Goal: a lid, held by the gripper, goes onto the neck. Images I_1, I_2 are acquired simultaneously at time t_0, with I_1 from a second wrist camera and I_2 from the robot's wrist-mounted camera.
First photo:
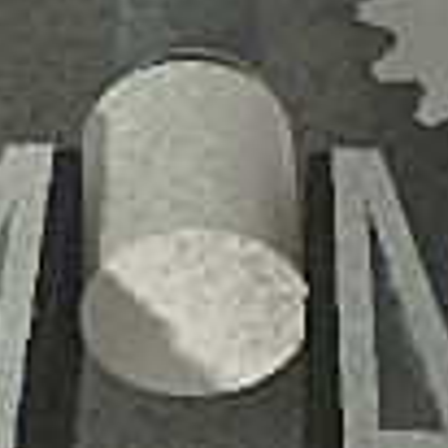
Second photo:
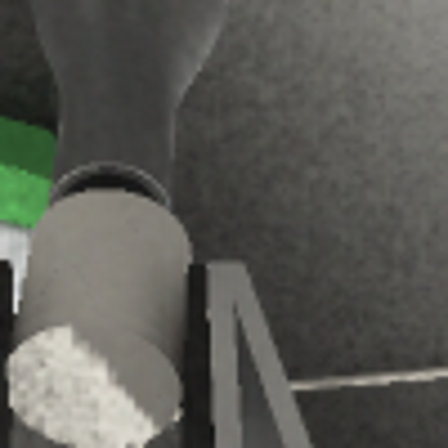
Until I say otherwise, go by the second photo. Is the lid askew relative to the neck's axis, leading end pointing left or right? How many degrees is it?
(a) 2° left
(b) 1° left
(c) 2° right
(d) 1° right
c
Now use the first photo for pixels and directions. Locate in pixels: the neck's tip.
(193, 114)
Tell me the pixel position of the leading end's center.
(187, 143)
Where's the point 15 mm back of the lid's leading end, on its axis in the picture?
(193, 264)
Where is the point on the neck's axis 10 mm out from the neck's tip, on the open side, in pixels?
(193, 190)
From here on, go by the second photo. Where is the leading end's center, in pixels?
(111, 251)
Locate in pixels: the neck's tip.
(109, 214)
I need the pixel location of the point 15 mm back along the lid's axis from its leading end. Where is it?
(97, 348)
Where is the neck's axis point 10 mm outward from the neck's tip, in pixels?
(104, 273)
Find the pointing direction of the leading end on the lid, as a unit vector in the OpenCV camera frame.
[0.08, -0.68, 0.73]
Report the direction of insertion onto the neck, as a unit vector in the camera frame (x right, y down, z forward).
[0.04, -0.67, 0.74]
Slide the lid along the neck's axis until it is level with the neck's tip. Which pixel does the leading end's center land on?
(113, 221)
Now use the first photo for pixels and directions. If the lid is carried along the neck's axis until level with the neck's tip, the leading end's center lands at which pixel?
(187, 104)
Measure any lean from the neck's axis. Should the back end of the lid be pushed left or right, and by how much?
Left, 2°
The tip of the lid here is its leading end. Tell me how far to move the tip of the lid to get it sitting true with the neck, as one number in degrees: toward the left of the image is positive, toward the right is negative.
-2°
